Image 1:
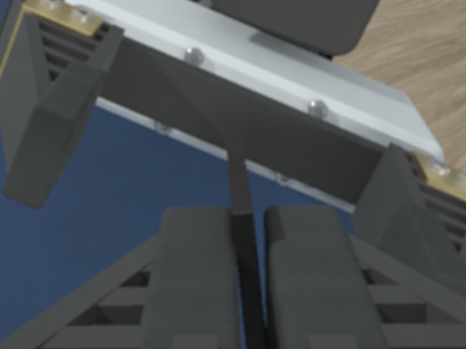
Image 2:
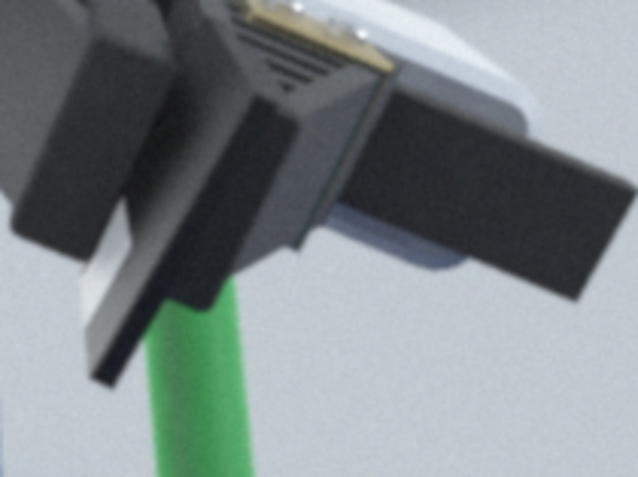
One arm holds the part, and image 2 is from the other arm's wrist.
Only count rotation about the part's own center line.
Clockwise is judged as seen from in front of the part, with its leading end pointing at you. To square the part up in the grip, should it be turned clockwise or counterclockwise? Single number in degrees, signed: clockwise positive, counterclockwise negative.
-4
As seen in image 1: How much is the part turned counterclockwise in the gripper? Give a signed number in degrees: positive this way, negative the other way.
4
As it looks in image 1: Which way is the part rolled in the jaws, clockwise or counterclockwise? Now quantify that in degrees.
counterclockwise, 4 deg
